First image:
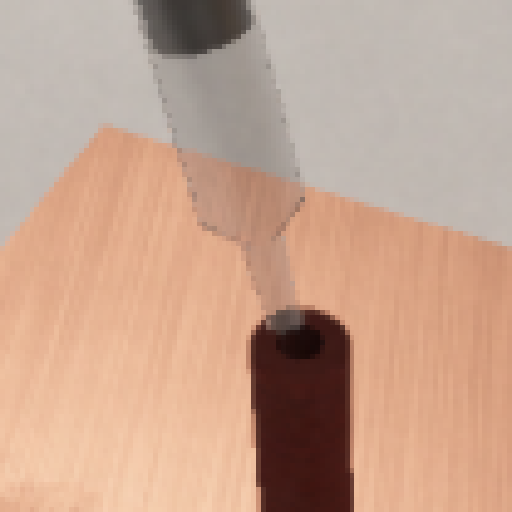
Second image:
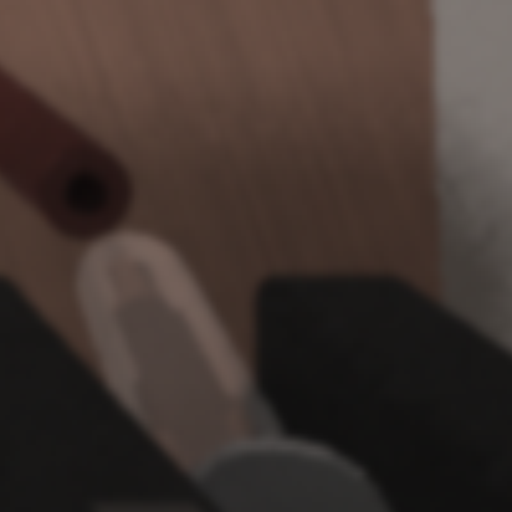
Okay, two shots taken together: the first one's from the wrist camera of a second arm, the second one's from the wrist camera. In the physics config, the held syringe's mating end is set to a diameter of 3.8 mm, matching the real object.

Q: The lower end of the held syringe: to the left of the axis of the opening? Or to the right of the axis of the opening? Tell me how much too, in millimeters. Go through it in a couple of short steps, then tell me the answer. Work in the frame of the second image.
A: Tip at (118, 253), opening at (86, 193)
Gap along the axis ≈ 6.1 mm
Pushed straight in, it lands at (90, 228)
Its miss has a component of 4.5 px right
Scale that way ≈ 10.57 px/mm
Offset = 4.5 / 10.57 = 0.4 mm
Final answer: 0.4 mm right

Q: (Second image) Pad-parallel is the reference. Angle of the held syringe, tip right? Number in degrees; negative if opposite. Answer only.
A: 16

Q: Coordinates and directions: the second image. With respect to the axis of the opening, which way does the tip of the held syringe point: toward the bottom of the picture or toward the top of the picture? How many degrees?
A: 6° down

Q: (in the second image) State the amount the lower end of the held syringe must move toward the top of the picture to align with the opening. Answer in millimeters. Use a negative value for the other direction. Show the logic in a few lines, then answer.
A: Tip at (118, 253), opening at (86, 193)
Gap along the axis ≈ 6.1 mm
Pushed straight in, it lands at (90, 228)
Its miss has a component of 34.9 px toward the bottom of the picture
Scale that way ≈ 10.57 px/mm
Offset = 34.9 / 10.57 = 3.3 mm
Final answer: 3.3

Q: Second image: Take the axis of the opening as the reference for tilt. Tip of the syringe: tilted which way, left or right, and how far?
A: 16° to the right

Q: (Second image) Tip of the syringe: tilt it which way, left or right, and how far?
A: 16° to the left
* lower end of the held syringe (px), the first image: (285, 321)
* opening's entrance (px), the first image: (299, 342)
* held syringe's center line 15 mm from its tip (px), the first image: (241, 171)
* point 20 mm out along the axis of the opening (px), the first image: (293, 175)
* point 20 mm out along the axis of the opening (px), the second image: (183, 277)
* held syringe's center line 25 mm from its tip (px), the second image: (157, 338)
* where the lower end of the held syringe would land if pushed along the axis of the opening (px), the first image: (287, 369)

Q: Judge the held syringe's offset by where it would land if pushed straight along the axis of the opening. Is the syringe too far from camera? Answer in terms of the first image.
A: No

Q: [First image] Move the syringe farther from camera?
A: Yes
